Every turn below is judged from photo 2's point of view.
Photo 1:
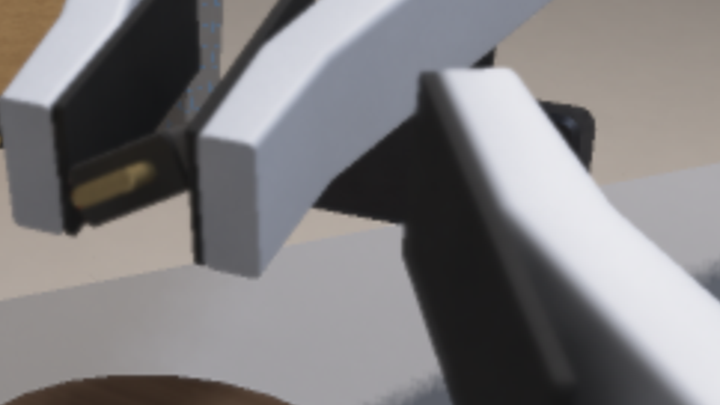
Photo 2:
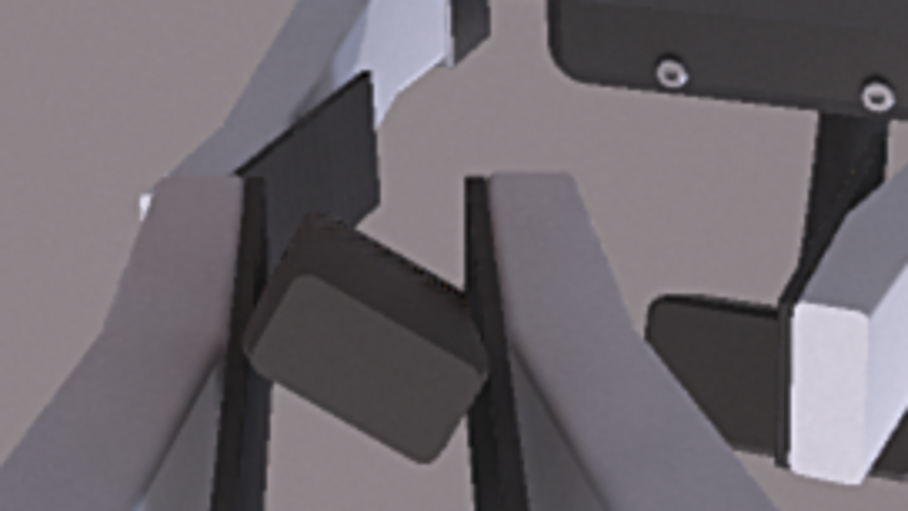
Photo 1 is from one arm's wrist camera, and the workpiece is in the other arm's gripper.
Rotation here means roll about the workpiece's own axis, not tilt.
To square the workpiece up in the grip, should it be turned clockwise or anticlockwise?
anticlockwise
